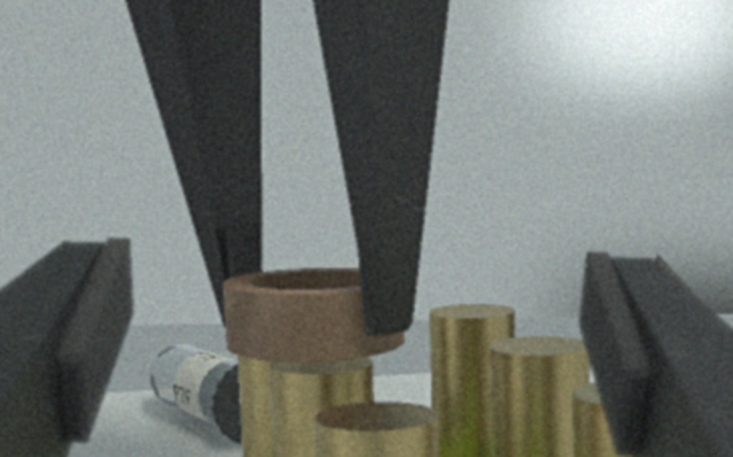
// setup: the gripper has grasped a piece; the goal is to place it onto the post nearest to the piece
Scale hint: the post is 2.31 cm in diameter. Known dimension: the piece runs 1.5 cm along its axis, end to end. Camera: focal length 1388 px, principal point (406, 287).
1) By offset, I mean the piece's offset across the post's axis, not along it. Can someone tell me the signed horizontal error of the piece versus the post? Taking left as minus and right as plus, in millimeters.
-1.0 mm
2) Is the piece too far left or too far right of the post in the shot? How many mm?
Left, 1.0 mm
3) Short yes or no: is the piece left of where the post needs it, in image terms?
Yes
